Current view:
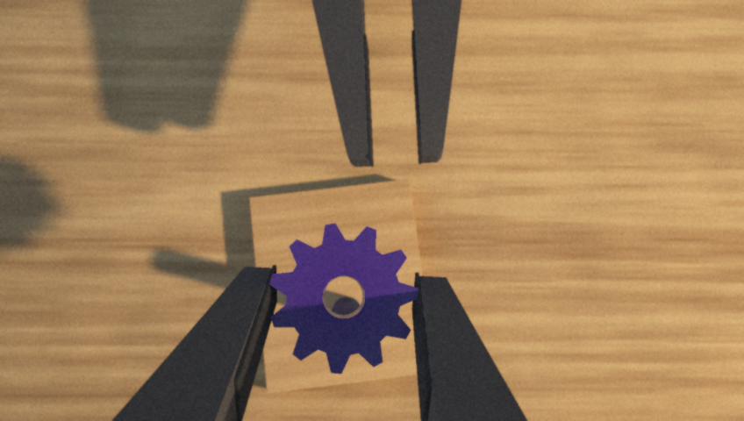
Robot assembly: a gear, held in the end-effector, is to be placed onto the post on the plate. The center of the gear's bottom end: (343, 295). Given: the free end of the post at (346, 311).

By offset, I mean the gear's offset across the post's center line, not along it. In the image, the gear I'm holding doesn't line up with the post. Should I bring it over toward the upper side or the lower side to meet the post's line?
lower

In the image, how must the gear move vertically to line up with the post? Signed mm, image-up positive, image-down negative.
-5.2 mm

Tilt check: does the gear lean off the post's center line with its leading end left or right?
Left

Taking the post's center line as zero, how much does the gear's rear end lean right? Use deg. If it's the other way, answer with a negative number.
2

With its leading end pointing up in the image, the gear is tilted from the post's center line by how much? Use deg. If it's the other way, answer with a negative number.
1

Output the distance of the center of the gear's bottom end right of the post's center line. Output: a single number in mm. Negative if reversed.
0.2

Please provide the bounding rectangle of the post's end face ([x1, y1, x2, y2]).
[331, 296, 361, 327]

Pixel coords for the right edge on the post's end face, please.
(361, 311)

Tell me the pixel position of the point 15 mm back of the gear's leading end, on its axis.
(343, 296)

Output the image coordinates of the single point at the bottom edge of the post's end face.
(346, 327)

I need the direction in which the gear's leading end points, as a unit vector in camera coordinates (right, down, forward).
[-0.06, 0.13, 0.99]

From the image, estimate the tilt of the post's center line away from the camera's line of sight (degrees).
2°

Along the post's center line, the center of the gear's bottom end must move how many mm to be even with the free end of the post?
Unclear when looking along the axis: probably 26 to 46 mm. A look from the side would help.

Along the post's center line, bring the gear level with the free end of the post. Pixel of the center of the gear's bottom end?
(347, 295)

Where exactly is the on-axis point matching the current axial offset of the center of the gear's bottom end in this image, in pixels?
(342, 316)
